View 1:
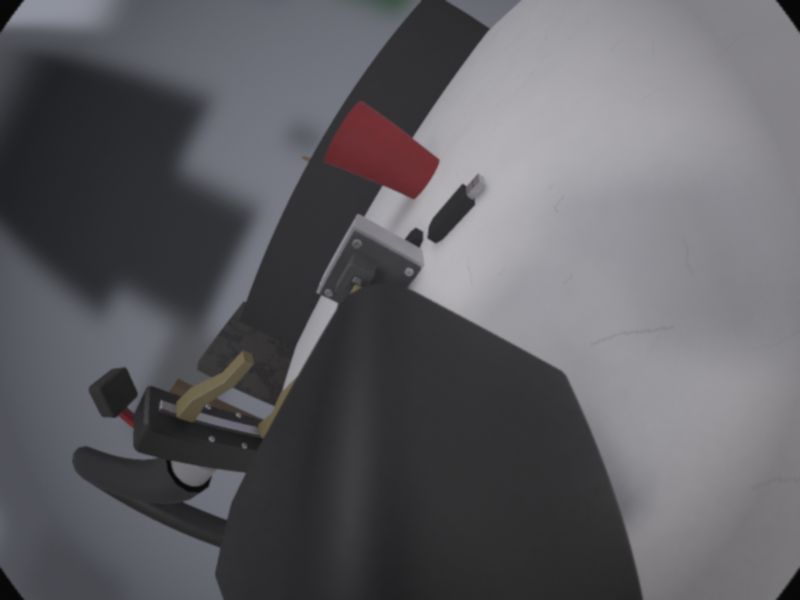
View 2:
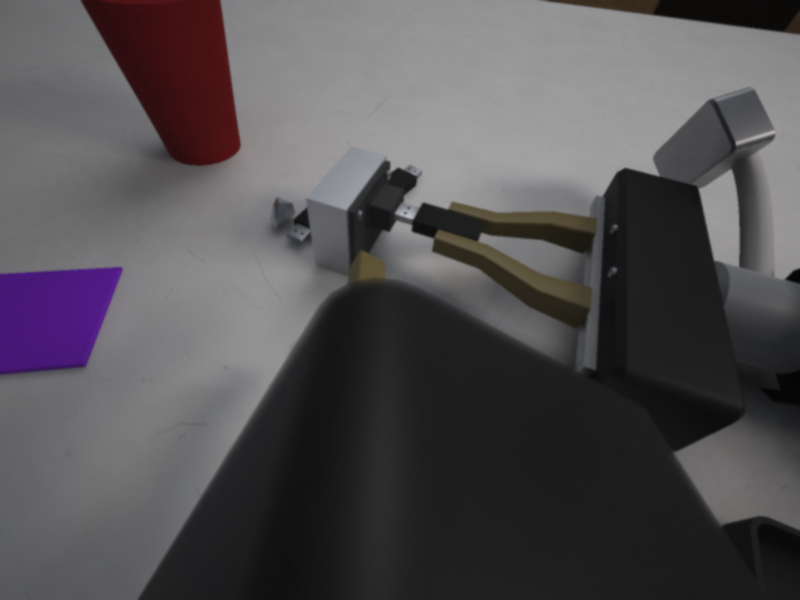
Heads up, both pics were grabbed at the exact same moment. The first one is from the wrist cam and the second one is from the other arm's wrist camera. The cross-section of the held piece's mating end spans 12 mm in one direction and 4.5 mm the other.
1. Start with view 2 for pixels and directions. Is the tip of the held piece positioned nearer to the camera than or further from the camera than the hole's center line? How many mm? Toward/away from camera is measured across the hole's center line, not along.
0.0 mm
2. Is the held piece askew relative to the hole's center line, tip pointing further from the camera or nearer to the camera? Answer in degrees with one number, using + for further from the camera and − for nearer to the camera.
0
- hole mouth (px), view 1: (353, 284)
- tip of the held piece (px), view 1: (353, 284)
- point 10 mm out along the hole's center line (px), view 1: (351, 293)
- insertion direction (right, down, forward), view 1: [0.00, -0.57, 0.82]
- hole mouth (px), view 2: (397, 210)
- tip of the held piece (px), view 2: (397, 210)
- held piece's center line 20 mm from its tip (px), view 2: (429, 220)
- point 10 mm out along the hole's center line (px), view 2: (413, 215)
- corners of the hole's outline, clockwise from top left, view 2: (401, 200), (400, 208), (393, 220), (393, 213)
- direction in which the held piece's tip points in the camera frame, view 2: [-0.93, -0.32, 0.16]
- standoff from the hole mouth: 0.2 mm
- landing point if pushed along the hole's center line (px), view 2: (397, 210)
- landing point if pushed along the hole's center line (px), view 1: (353, 284)
